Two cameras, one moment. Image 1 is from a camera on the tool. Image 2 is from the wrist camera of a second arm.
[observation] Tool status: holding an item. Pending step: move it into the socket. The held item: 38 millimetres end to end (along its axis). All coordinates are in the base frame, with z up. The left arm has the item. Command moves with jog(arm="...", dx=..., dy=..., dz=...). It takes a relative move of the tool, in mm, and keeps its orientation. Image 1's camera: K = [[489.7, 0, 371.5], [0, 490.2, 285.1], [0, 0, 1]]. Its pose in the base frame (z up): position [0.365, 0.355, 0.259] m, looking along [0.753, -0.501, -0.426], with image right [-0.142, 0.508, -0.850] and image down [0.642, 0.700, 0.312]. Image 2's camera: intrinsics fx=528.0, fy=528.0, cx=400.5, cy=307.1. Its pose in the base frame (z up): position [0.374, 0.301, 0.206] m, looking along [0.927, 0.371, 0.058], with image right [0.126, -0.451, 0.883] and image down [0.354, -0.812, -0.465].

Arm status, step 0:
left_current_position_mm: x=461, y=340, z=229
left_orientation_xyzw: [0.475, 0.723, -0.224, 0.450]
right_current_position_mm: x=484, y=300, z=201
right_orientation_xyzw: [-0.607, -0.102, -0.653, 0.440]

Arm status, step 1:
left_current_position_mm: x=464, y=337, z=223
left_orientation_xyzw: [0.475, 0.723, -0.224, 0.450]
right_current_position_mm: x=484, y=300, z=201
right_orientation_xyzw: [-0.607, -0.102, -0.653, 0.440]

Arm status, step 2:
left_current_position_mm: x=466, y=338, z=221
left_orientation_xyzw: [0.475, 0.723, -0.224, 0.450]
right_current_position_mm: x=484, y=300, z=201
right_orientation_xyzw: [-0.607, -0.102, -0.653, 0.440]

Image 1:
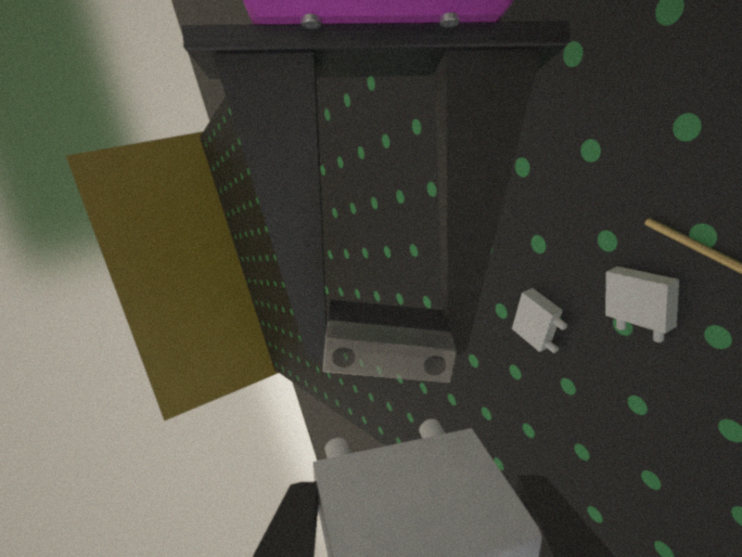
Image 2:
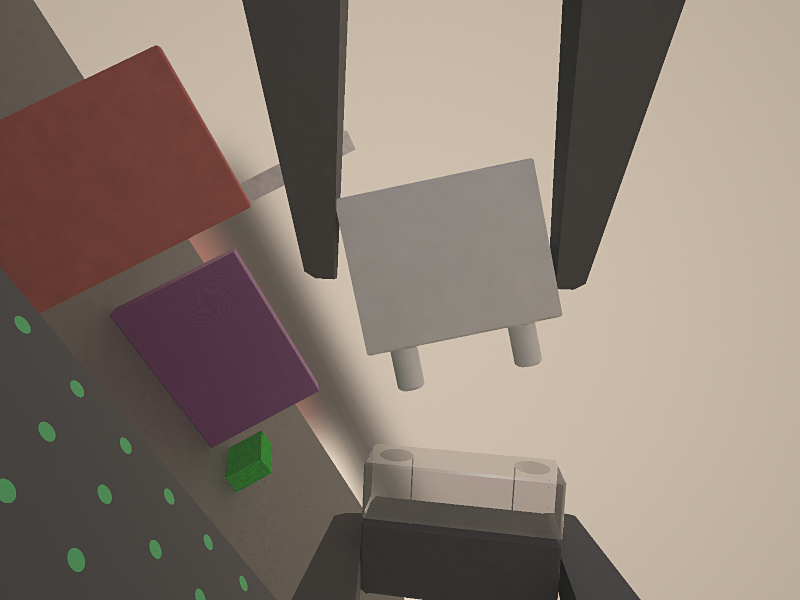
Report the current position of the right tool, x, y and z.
x=484, y=300, z=201

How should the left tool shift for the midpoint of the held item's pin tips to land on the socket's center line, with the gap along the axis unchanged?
jog(arm="left", dx=-12, dy=-5, dz=-3)

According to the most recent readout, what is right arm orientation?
[-0.607, -0.102, -0.653, 0.440]

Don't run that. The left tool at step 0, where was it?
x=461, y=340, z=229
